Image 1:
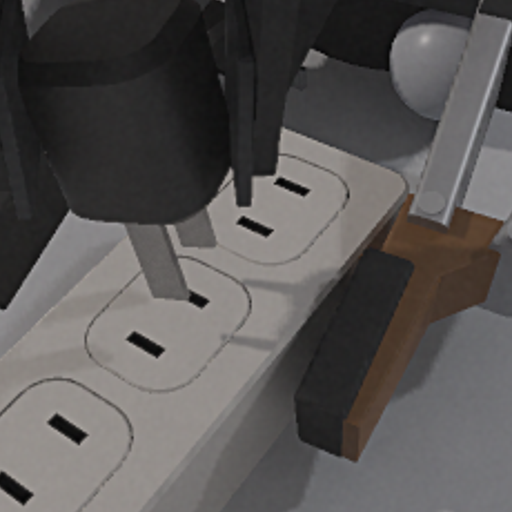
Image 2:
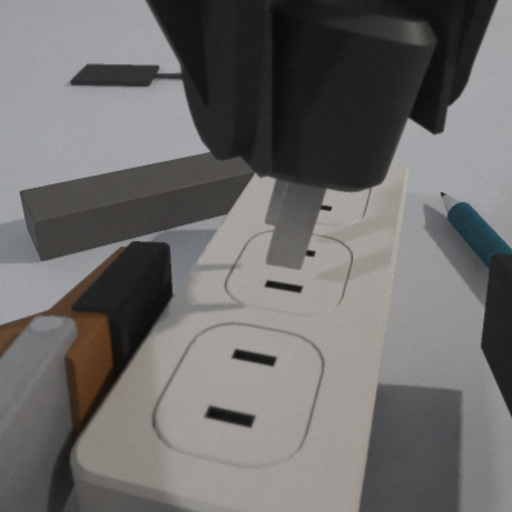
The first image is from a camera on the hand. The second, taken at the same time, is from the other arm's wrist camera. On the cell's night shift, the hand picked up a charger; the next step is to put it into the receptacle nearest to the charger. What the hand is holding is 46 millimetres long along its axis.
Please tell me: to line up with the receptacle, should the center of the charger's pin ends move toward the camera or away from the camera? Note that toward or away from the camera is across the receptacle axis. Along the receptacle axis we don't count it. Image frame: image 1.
toward
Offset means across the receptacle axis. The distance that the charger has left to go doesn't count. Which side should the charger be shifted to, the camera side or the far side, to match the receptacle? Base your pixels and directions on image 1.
The camera side, 3 mm.
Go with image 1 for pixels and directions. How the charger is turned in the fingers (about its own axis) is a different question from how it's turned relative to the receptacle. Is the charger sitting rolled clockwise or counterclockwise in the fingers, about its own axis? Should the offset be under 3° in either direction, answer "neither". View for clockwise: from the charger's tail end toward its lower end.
clockwise
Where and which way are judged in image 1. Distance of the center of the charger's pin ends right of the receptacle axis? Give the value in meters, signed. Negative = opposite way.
0.004
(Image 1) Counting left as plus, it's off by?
-4 mm
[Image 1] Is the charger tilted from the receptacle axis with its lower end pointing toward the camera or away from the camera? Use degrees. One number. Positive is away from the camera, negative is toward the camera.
-8.4
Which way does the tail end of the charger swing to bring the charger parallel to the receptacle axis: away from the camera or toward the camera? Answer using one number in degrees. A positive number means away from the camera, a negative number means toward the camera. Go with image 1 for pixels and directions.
-8.4
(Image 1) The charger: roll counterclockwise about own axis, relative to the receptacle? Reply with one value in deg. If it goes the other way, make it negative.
16.2
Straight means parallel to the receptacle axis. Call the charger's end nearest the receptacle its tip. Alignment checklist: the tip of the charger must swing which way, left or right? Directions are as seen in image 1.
left
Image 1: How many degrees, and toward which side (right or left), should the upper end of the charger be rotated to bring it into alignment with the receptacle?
8.7° to the right
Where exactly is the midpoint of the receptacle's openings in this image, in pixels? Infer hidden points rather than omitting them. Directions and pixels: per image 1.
(168,319)
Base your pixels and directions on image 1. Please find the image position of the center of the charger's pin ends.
(186,271)
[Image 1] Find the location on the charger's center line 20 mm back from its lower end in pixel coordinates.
(153,177)
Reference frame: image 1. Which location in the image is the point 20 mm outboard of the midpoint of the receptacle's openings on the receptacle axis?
(155,241)
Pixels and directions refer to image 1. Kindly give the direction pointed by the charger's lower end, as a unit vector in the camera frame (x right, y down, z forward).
[0.28, 0.71, 0.65]
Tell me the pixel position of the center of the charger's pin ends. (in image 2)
(281,245)
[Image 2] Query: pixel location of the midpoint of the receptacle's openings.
(291,268)
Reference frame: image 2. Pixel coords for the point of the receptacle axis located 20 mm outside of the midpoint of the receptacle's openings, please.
(295,178)
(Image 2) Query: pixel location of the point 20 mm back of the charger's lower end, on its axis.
(309,150)
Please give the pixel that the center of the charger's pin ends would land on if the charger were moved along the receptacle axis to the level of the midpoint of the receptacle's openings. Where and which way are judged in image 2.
(280,282)
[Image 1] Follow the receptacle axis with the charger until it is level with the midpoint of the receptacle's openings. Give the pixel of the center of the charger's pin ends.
(190,302)
